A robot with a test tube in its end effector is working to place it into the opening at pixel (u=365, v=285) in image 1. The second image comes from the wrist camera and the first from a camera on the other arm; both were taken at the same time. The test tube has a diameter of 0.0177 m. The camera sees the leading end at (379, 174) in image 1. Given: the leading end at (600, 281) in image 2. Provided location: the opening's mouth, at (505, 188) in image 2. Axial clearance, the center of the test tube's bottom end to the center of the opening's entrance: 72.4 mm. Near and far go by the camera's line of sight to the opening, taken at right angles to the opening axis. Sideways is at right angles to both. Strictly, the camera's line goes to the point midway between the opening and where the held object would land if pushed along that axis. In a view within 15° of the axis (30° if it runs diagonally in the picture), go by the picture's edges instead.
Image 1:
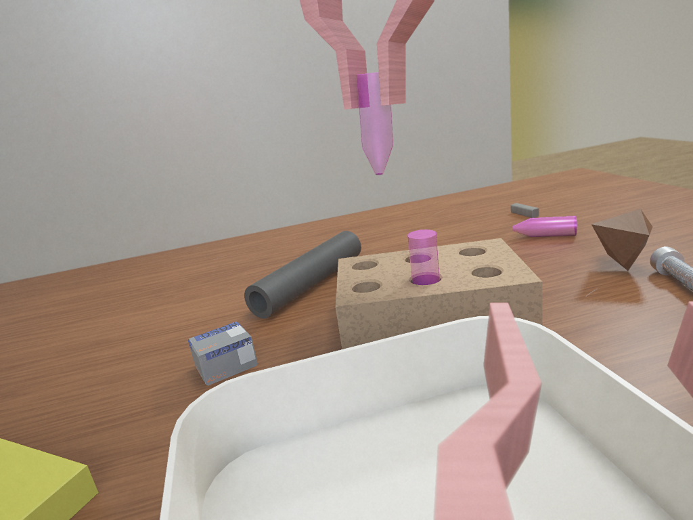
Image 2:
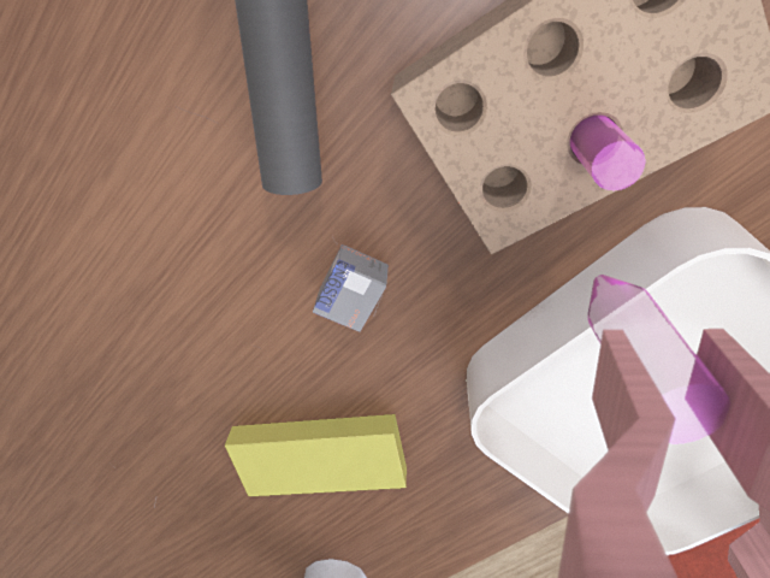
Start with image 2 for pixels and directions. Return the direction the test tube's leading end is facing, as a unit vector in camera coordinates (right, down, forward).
[0.00, -0.53, 0.85]

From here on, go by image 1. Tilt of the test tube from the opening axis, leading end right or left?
Left

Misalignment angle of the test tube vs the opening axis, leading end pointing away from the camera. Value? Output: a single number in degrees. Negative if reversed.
1

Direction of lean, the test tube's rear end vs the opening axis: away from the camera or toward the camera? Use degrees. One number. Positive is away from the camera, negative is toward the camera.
-1

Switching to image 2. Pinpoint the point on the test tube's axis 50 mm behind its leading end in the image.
(677, 400)

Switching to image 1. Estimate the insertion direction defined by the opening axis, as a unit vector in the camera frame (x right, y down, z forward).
[0.14, 0.93, 0.35]

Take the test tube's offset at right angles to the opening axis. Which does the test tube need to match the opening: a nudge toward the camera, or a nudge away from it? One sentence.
It needs a nudge away from the camera.

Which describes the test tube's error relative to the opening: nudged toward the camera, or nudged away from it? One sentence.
It's nudged toward the camera.

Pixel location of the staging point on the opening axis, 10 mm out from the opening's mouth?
(364, 271)

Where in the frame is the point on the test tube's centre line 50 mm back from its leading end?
(373, 81)

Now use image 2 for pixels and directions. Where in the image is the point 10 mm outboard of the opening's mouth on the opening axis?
(508, 198)

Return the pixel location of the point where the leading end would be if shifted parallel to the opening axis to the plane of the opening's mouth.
(551, 187)

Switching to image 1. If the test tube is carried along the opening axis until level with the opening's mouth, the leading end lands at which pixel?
(392, 288)

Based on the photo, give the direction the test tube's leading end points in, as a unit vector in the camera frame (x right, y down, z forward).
[0.09, 0.92, 0.37]

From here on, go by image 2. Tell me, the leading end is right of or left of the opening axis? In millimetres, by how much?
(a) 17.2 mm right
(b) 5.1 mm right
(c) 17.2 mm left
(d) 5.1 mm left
a

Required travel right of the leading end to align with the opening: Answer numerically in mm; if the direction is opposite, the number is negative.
-17.2
